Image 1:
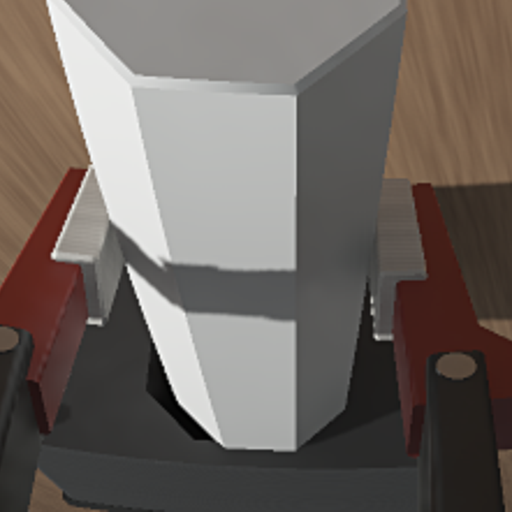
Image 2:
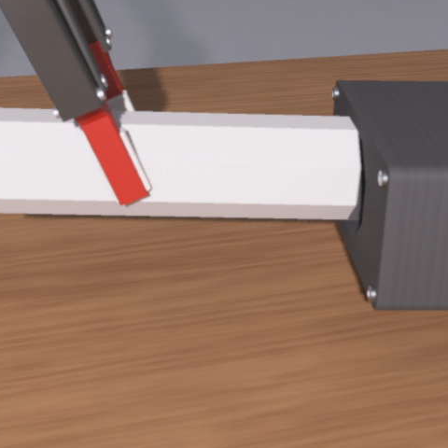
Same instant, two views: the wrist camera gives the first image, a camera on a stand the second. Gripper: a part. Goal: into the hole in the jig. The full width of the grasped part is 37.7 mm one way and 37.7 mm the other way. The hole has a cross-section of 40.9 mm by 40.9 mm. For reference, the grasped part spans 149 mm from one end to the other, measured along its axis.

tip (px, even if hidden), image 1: x=262, y=379
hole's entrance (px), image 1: x=235, y=365
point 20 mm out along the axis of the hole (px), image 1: x=231, y=338
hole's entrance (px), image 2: x=353, y=182
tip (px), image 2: x=350, y=168
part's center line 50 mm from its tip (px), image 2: x=224, y=165
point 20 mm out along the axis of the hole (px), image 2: x=302, y=181
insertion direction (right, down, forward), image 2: [1.00, 0.01, 0.06]
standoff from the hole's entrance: 0.4 mm
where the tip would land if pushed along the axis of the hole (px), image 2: x=351, y=168
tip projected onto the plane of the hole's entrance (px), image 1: x=262, y=379
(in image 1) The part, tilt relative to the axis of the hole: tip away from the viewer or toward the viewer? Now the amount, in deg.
away, 1°
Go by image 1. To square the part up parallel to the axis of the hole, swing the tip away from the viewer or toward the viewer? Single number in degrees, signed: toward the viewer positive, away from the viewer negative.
1
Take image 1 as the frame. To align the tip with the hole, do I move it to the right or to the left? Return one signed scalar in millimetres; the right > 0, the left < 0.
-5.7
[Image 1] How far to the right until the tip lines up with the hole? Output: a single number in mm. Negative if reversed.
-5.7
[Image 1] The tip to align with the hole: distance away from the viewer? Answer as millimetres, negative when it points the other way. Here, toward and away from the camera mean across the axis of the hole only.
4.3
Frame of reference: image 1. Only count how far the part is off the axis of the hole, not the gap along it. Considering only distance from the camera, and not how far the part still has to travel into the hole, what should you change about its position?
Move it farther from the camera
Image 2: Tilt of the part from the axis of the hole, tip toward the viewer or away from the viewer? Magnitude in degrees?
0°
